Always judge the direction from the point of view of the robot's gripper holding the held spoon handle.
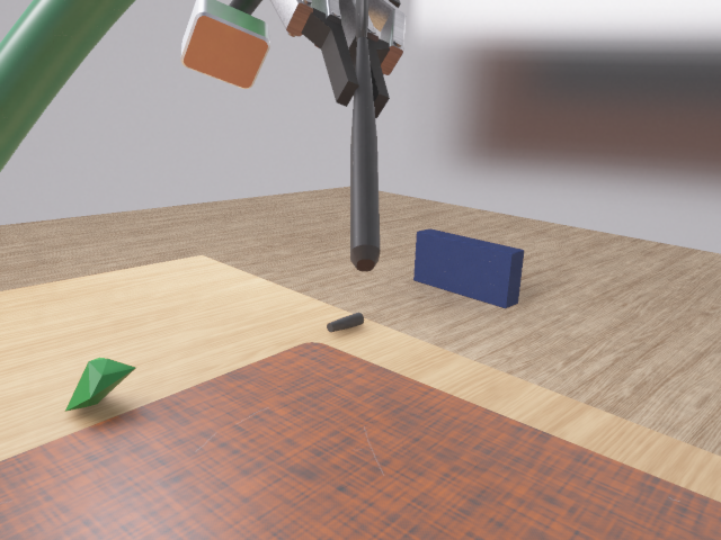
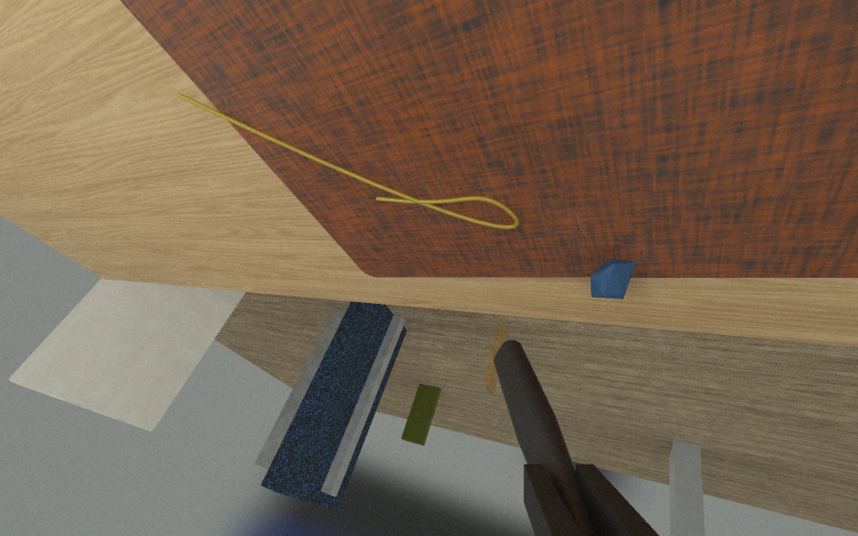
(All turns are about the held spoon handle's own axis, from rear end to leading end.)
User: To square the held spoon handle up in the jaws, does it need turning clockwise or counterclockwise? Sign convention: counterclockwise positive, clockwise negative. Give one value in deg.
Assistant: +27
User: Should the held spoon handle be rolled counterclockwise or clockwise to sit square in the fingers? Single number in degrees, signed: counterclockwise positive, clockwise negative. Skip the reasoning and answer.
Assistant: +27
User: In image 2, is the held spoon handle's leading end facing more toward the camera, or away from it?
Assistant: Away
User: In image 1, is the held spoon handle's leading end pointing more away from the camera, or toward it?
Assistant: Toward
